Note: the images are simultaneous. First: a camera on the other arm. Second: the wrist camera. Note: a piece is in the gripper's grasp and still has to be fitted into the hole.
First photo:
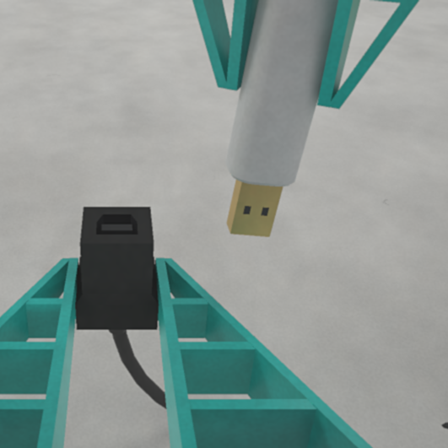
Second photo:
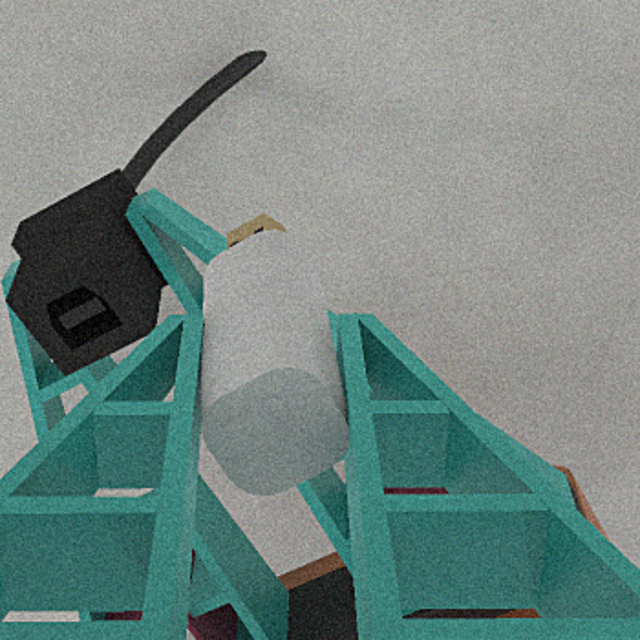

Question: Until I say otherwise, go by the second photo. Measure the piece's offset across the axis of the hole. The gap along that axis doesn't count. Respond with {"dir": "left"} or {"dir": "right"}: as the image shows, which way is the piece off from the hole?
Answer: {"dir": "right"}

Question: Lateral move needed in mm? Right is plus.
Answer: -22 mm

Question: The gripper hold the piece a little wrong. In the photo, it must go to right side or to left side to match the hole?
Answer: Left side

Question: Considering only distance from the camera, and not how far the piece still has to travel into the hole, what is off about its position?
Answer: It is too close to the camera

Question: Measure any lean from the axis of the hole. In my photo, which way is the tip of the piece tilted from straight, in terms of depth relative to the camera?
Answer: Away from the camera
